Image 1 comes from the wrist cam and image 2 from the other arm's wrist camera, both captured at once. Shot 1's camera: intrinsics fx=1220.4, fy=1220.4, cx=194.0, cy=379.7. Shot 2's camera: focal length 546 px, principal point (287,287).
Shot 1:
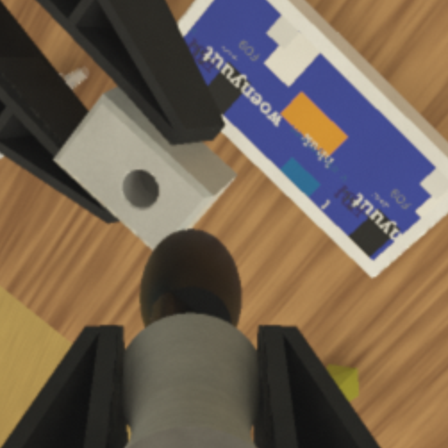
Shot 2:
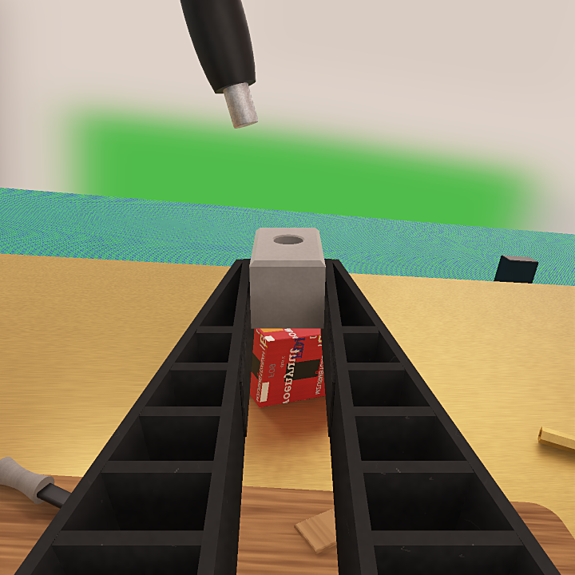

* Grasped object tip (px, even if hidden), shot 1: (190,248)
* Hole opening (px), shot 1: (140,189)
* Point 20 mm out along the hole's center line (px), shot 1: (98,220)
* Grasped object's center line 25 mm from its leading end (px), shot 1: (190,289)
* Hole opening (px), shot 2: (288,239)
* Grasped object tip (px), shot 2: (246,124)
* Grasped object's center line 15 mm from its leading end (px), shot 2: (228,64)
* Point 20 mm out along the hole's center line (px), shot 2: (288,156)
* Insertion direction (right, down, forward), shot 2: [0.00, 0.92, 0.39]
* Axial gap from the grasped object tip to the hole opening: 25.5 mm
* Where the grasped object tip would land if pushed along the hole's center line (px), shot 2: (249,222)
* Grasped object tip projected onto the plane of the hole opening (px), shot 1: (235,205)
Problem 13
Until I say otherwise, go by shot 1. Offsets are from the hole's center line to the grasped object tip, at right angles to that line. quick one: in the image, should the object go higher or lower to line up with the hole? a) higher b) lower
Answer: a
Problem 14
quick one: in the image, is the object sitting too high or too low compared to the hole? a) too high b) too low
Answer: b
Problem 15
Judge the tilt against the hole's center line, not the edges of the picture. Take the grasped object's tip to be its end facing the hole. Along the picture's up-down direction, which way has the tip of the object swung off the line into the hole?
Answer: Downward
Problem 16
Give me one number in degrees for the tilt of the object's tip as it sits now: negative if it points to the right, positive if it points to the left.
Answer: +18°
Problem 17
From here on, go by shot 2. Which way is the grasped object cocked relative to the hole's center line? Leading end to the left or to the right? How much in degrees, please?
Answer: Right, 16°
